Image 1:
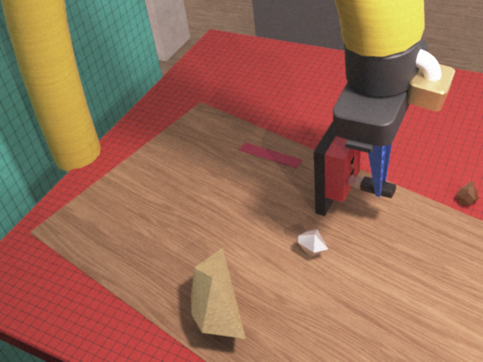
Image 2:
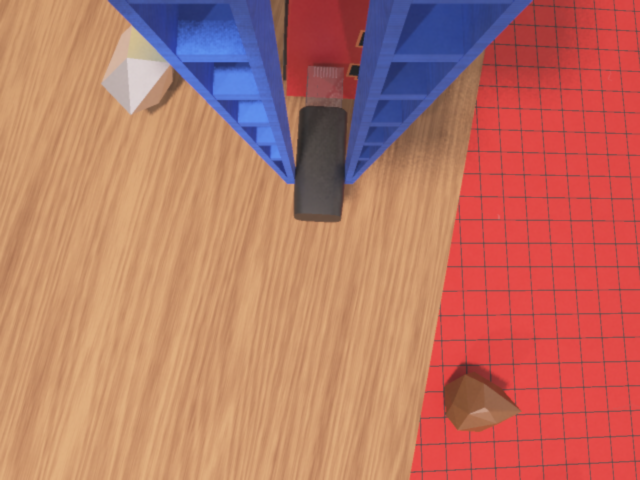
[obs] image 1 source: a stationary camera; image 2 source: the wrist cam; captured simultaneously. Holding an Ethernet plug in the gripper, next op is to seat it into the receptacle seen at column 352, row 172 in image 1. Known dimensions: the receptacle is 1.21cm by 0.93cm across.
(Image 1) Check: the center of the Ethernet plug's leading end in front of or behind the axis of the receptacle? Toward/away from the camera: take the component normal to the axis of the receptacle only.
in front

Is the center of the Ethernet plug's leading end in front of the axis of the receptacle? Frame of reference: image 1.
yes

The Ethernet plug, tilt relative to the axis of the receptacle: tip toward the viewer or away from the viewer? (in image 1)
away

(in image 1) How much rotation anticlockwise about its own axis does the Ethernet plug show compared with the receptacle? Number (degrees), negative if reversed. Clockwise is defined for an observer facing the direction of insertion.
+6
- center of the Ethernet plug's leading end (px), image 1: [349, 179]
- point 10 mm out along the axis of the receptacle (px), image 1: [360, 174]
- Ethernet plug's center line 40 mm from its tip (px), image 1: [384, 189]
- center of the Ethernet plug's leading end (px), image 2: [325, 71]
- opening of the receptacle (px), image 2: [367, 71]
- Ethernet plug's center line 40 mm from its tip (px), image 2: [319, 188]
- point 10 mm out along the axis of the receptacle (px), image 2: [368, 99]
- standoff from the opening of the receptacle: 2 mm
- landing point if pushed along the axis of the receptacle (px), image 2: [325, 64]
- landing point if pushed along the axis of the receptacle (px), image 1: [347, 179]

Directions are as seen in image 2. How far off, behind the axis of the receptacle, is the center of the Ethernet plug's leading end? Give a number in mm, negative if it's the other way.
-5
